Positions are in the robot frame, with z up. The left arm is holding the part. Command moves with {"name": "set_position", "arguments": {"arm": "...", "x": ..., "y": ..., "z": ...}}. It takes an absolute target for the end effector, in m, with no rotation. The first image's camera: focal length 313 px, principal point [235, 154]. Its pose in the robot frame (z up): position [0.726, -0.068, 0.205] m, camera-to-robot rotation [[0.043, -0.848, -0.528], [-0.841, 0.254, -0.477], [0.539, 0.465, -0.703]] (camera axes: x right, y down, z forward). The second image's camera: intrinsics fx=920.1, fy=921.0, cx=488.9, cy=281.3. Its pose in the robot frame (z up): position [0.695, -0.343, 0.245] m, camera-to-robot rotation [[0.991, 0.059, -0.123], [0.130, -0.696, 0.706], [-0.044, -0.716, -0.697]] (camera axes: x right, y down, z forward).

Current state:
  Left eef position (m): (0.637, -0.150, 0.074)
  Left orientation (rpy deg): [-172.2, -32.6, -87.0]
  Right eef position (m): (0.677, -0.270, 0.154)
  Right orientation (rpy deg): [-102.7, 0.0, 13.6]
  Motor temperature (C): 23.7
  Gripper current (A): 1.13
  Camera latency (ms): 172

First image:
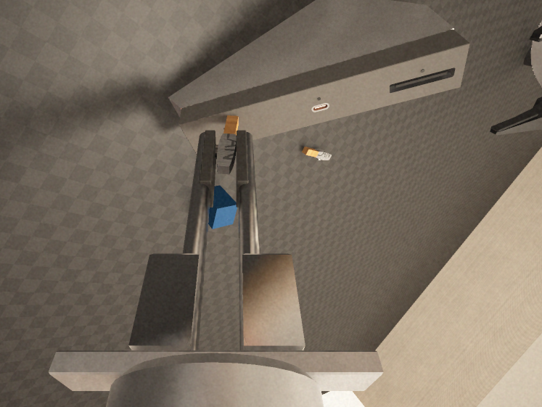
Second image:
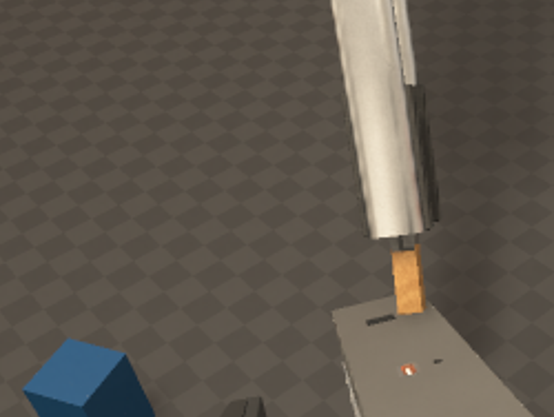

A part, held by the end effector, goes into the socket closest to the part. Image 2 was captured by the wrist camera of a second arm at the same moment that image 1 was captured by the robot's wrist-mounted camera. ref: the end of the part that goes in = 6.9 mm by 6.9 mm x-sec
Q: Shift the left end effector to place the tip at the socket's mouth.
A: {"name": "set_position", "arguments": {"arm": "left", "x": 0.627, "y": -0.151, "z": 0.071}}

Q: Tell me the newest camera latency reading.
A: 172 ms
